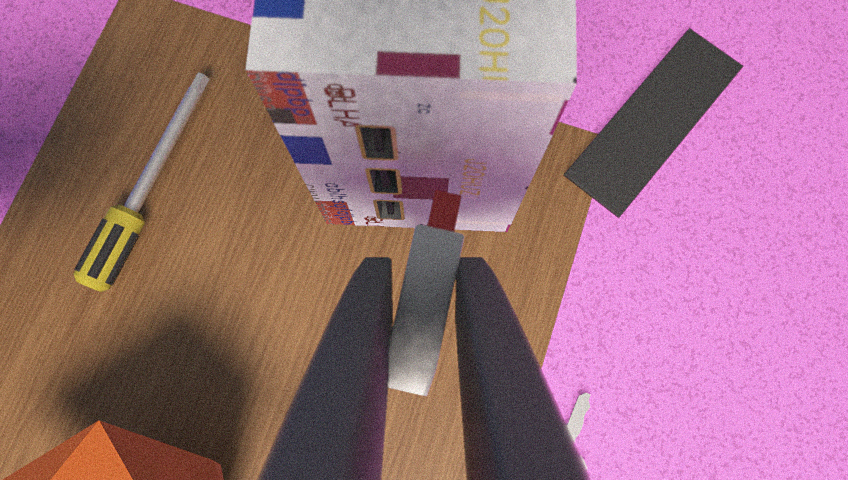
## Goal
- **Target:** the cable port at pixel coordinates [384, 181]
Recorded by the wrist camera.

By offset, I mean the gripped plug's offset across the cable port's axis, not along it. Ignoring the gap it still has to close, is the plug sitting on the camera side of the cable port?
Yes
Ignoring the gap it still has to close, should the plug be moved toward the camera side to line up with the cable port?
No
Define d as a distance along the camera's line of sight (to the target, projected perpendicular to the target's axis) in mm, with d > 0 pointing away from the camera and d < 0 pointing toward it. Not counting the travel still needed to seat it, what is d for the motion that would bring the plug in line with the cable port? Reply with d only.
18.7
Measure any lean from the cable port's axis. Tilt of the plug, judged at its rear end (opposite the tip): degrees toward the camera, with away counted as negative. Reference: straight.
-5.7°
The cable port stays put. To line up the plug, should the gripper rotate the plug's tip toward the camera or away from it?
Rotate the tip 5.7° away from the camera.
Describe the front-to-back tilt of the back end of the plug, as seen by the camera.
Leaning away from the camera
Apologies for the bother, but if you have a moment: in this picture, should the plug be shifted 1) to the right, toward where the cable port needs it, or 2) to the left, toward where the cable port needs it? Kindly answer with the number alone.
2
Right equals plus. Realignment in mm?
-17.0 mm
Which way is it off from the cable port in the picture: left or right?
Right
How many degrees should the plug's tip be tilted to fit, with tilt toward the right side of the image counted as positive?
-9.6°
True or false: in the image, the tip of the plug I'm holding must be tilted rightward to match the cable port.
False
